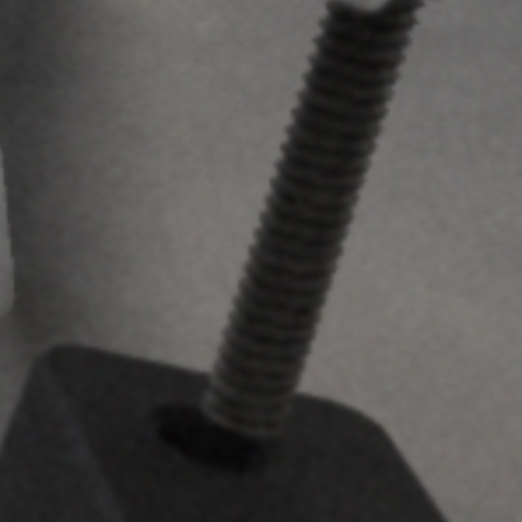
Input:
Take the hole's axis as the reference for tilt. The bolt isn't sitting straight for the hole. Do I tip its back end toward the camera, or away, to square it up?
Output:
Toward
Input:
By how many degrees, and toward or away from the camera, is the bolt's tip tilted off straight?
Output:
3 degrees, toward the camera.
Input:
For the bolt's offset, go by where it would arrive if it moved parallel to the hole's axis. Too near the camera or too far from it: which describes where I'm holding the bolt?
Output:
Too far from it.
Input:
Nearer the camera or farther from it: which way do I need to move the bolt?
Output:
Nearer the camera.
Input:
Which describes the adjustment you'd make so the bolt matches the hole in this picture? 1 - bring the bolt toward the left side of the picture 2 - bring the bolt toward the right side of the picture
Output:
1
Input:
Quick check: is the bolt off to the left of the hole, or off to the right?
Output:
It's off to the right.
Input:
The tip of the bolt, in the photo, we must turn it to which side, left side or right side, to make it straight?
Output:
left
